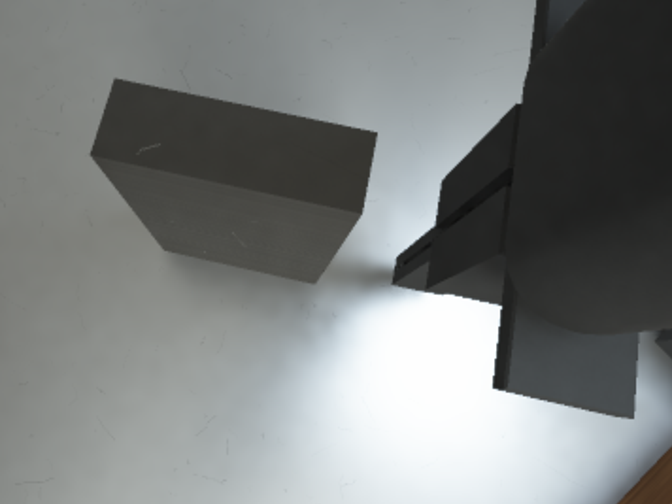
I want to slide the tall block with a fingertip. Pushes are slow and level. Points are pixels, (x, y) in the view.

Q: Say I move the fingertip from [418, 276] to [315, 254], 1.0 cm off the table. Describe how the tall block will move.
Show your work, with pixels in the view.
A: In the view, it goes mostly left.
The center of mass is at [240, 208]. Projected to the push's height, it's at [244, 238].
The push's line passes through the center of mass.
Pushing left, through the center of mass, slides it with almost no turn.
Answer: It slides along with almost no turn.
